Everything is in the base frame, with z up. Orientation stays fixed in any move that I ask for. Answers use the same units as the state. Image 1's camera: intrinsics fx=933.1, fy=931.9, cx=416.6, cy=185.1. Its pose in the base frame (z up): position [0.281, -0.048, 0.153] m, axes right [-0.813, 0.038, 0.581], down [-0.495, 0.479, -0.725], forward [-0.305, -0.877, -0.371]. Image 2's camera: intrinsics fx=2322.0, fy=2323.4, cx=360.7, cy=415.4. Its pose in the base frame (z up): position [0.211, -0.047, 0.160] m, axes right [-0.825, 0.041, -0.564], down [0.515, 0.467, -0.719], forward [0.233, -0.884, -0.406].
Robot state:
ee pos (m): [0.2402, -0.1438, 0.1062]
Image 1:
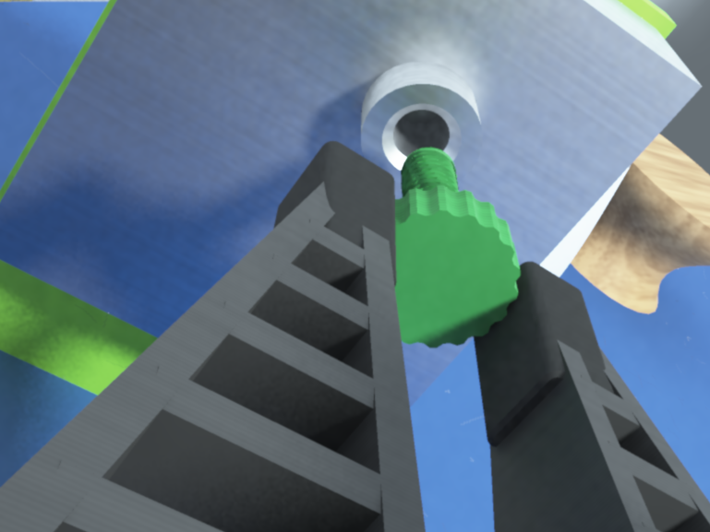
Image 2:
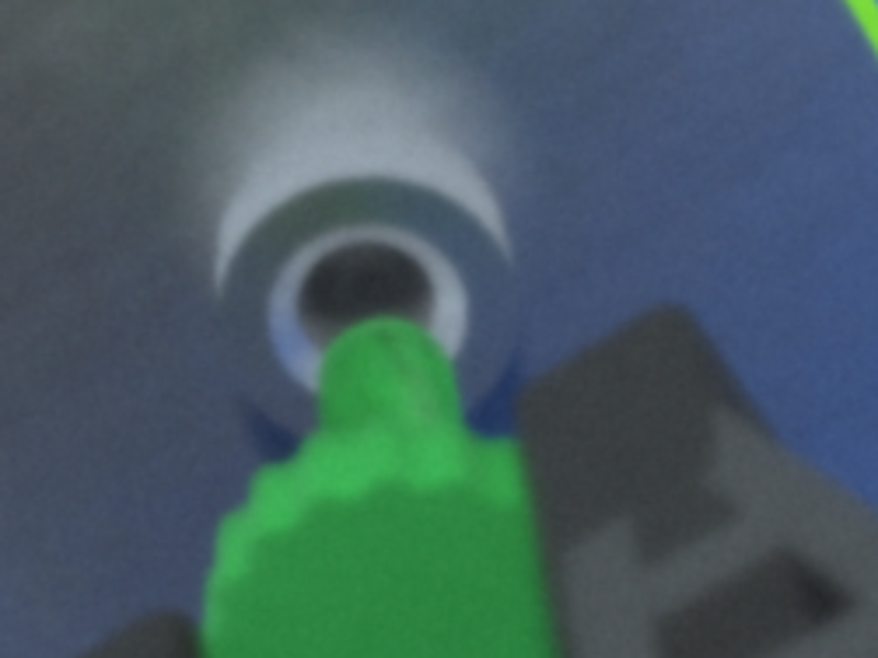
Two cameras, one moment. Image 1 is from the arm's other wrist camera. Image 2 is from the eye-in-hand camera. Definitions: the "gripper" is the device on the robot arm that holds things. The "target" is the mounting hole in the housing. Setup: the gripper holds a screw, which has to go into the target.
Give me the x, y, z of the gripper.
[0.2402, -0.1438, 0.1062]
